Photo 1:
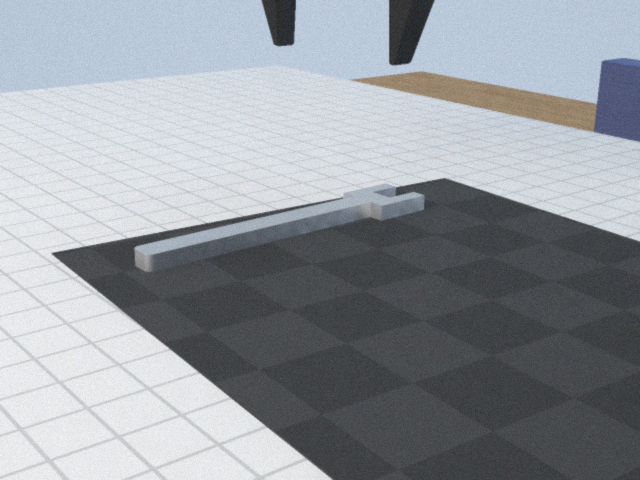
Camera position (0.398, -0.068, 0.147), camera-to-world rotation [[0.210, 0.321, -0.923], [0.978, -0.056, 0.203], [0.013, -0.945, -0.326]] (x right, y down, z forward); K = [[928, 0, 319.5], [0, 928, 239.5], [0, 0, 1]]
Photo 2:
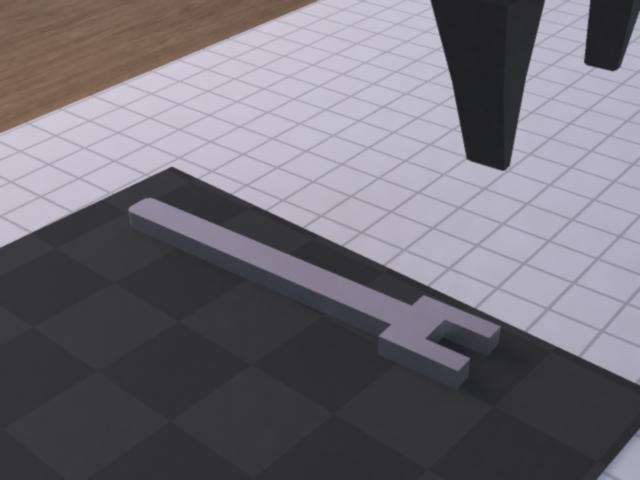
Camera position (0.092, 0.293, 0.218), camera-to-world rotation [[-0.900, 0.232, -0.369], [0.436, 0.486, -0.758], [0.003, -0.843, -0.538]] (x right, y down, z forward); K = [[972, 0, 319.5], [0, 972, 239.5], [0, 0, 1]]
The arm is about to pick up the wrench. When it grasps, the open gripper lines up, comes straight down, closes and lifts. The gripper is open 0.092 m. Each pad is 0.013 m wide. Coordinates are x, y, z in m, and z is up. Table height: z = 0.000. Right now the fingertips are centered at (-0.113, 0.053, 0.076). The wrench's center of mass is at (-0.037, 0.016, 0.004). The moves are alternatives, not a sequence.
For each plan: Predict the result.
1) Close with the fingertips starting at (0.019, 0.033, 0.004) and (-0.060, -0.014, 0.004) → It's held firmly, and lifts cleanly.
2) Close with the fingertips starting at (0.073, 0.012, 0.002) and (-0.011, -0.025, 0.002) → A finger hits the wrench on the way in.
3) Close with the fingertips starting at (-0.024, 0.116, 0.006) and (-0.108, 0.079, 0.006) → The fingers miss it, and close on air.
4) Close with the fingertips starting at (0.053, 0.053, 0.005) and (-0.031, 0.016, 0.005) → A finger hits the wrench on the way in.
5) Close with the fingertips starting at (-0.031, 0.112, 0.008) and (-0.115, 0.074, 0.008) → The fingers miss it, and close on air.
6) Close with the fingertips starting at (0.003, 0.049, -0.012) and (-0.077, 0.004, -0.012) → A finger hits the table on the way in.
